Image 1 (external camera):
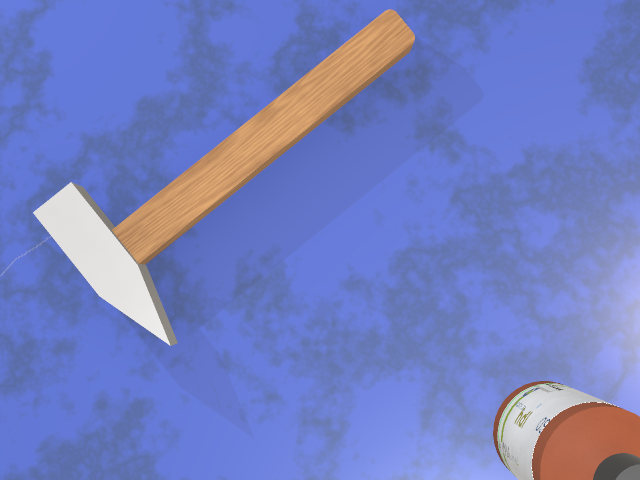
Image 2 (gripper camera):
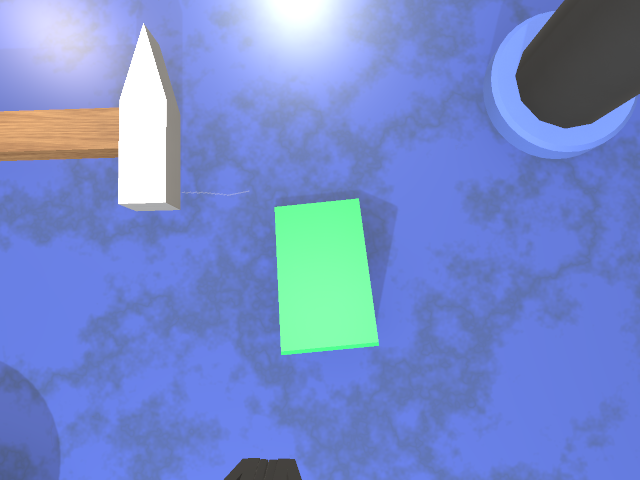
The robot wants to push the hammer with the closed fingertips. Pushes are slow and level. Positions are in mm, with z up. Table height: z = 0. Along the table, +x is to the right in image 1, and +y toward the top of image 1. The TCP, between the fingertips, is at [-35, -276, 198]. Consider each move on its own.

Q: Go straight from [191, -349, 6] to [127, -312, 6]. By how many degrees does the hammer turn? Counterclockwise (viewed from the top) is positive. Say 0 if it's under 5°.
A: 0

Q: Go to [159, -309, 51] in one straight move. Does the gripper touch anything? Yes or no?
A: No

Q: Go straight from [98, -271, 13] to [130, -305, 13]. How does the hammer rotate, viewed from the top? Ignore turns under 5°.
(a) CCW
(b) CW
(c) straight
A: c

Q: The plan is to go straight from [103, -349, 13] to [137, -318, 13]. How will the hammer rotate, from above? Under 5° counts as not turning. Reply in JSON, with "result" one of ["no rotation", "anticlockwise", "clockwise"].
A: {"result": "no rotation"}
